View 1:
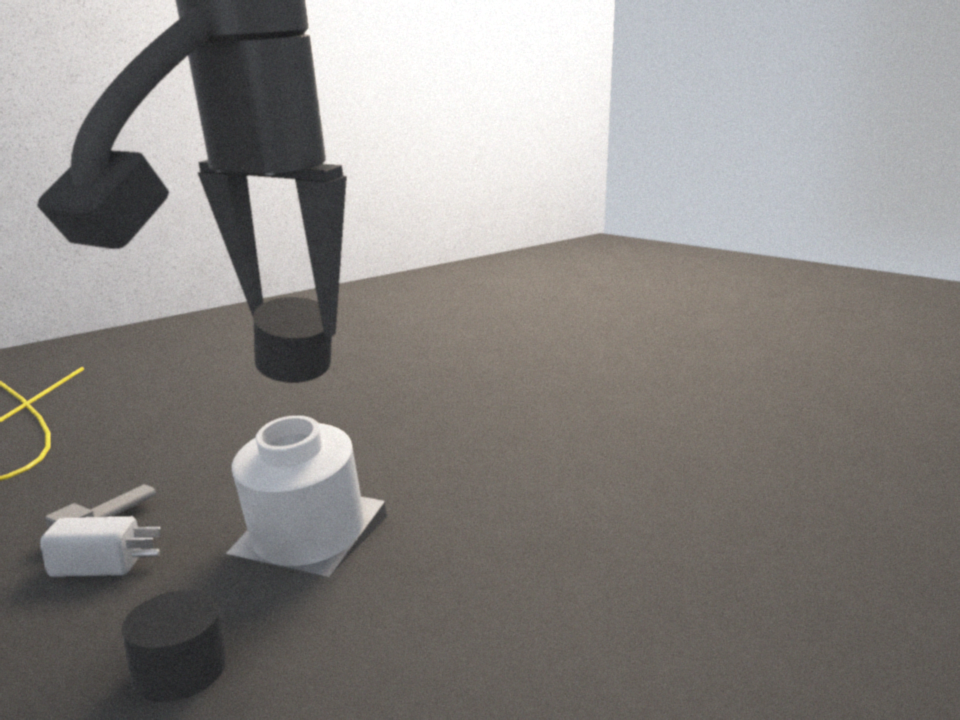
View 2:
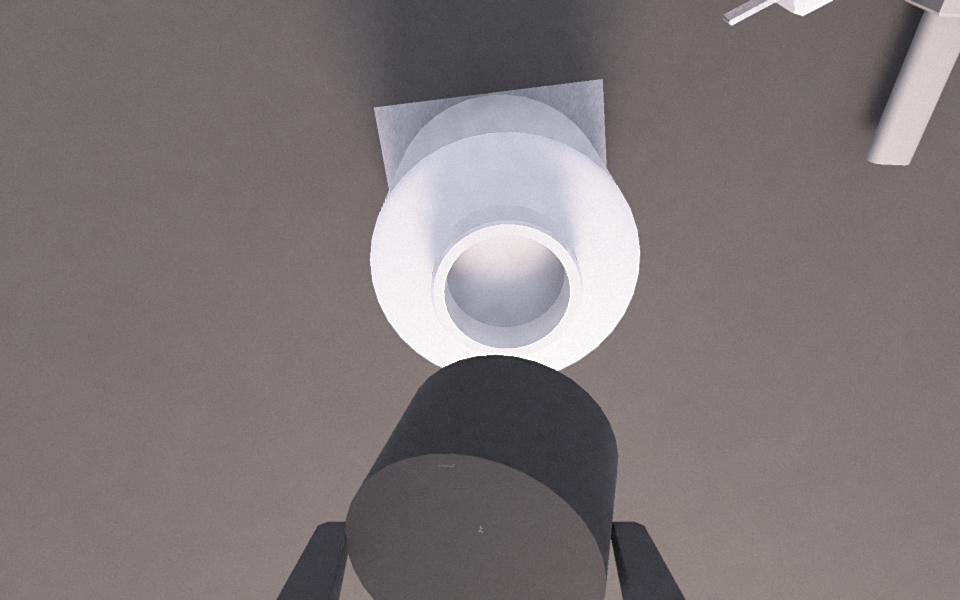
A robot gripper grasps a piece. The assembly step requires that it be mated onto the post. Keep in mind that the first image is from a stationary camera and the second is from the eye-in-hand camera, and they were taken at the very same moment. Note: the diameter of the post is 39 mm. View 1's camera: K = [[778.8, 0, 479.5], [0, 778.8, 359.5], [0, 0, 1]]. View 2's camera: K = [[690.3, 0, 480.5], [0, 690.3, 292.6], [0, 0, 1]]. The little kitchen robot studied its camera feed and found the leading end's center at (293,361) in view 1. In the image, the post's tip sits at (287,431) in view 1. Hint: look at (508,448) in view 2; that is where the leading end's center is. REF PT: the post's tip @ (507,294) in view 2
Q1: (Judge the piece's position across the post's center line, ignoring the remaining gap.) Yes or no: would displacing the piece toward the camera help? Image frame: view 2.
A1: Yes
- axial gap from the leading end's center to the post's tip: 41.8 mm
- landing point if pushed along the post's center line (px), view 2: (502,349)
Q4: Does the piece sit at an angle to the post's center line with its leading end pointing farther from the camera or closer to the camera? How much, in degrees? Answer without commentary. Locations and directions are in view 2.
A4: farther, 1°
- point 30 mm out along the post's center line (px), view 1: (278,389)
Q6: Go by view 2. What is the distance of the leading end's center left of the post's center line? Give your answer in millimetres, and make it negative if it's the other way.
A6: 2.1
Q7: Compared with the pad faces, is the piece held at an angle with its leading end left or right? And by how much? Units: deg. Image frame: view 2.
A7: right, 14°
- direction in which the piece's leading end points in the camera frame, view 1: [-0.14, 0.82, 0.56]
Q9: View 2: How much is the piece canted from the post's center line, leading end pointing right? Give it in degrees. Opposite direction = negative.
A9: 14
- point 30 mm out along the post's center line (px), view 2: (511,353)
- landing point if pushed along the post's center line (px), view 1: (304,419)
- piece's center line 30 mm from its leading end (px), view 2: (472,555)
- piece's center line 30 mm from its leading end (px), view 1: (293,319)
